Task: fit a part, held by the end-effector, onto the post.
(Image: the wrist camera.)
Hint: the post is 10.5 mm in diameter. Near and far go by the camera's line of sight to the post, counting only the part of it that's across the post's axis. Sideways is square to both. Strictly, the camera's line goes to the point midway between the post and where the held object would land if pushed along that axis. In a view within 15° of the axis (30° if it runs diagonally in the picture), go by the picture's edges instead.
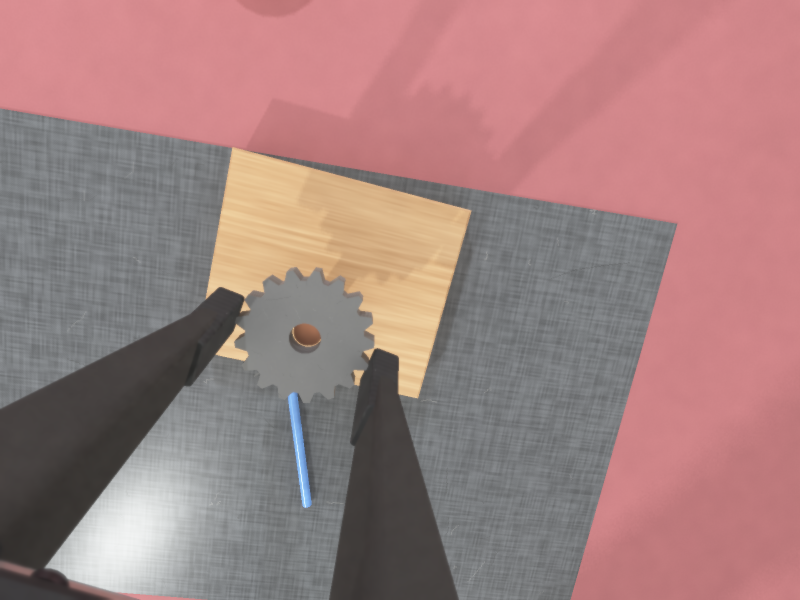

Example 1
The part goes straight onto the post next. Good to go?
Yes. It's lined up and straight, so slide it straight on.
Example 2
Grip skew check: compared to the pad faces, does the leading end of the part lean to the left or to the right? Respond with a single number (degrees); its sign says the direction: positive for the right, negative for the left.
0
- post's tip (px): (308, 332)
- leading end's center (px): (307, 332)
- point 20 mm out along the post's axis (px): (299, 350)
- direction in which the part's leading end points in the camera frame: [-0.06, -0.23, 0.97]
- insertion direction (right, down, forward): [-0.06, -0.23, 0.97]
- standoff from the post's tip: 0 mm
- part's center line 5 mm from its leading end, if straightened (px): (306, 336)
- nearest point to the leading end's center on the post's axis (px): (307, 332)
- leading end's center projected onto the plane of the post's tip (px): (307, 331)
